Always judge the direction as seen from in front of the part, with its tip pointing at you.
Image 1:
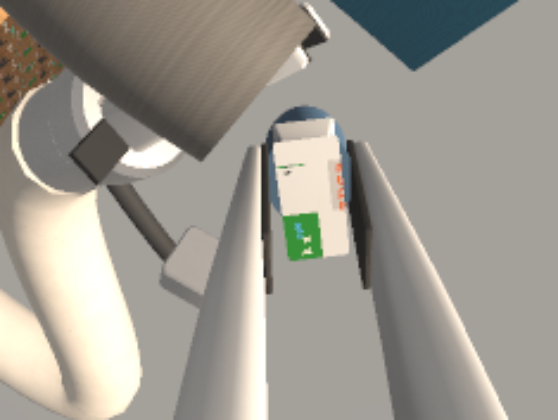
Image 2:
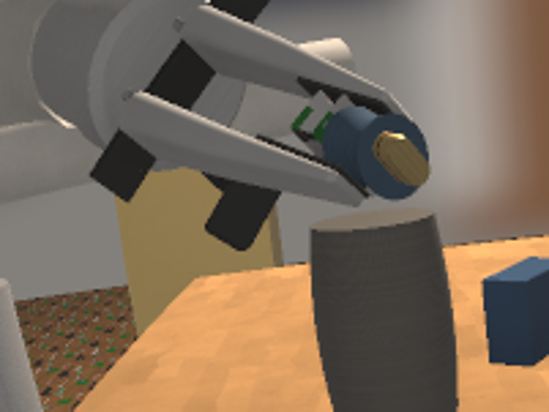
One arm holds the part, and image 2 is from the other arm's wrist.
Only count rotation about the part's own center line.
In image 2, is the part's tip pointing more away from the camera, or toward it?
Toward
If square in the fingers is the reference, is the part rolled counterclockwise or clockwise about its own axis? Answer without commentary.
Clockwise
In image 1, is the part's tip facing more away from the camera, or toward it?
Away
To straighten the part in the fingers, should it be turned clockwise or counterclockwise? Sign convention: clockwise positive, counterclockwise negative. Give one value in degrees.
-5
